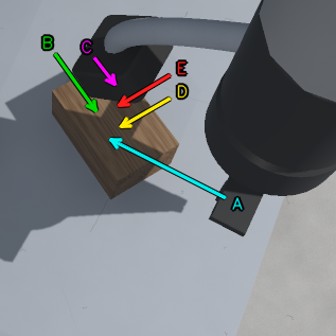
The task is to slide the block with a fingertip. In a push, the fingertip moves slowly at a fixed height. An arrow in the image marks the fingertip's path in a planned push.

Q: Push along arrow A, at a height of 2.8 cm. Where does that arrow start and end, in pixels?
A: From (224, 197) to (111, 139)

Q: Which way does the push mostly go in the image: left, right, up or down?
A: left

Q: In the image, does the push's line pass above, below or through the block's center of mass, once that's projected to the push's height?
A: Below it

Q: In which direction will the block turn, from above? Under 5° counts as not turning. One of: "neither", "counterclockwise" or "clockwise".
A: clockwise
